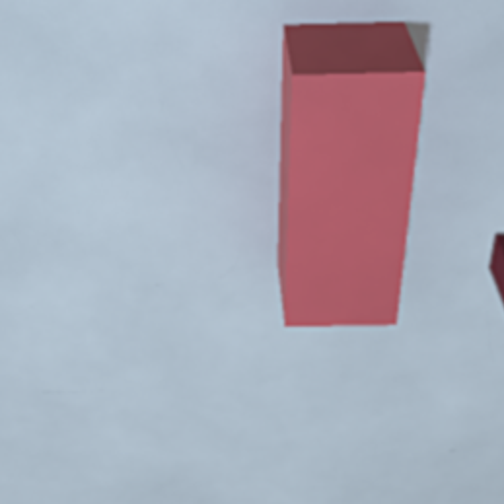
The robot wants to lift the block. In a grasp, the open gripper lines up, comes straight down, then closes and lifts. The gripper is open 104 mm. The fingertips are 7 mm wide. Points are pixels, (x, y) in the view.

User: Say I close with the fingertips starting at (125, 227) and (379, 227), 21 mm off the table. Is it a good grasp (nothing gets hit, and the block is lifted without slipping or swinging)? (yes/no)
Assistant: no
